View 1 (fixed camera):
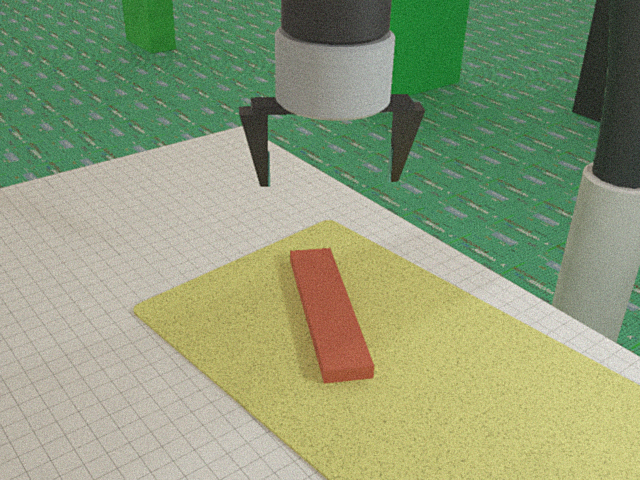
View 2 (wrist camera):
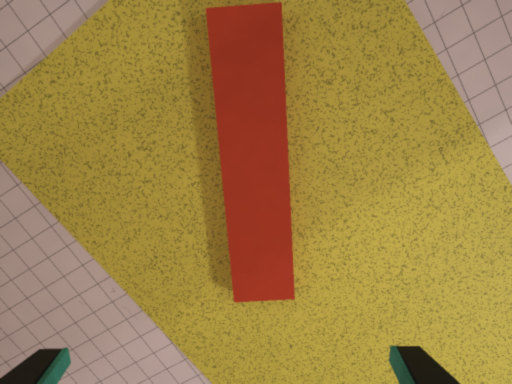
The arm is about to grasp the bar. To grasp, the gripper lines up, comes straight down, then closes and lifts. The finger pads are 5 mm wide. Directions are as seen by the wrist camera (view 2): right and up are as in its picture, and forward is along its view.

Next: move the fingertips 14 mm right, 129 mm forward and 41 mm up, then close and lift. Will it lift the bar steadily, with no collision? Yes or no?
Yes

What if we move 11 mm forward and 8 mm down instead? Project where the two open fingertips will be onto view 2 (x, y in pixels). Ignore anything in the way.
(87, 365) and (376, 363)

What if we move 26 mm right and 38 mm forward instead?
(185, 312) and (421, 310)
